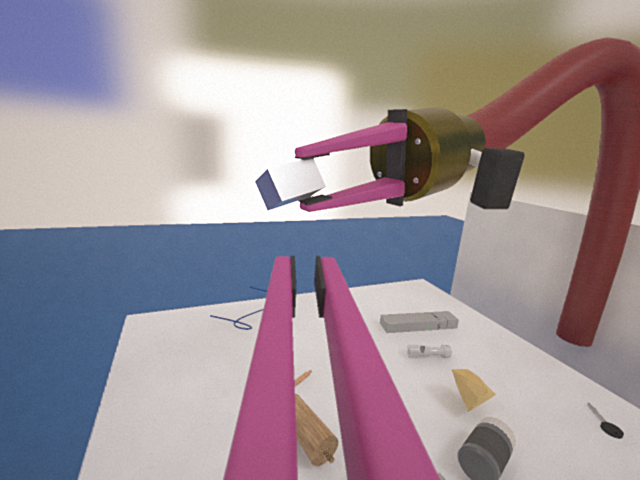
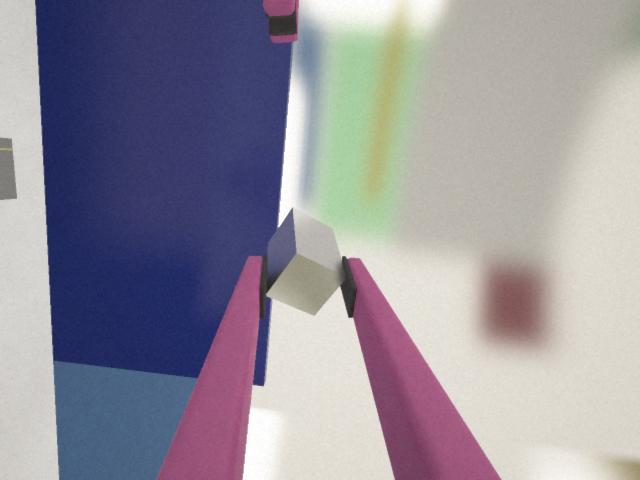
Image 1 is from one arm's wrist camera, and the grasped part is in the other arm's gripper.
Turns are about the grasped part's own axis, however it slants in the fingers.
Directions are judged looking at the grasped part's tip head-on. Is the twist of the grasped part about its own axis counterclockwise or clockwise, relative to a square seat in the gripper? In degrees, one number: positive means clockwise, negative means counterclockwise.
-29
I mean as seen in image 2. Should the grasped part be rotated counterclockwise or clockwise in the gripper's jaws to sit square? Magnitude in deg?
29° counterclockwise
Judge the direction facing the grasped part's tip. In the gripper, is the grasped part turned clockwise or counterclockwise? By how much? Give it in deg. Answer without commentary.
29° counterclockwise
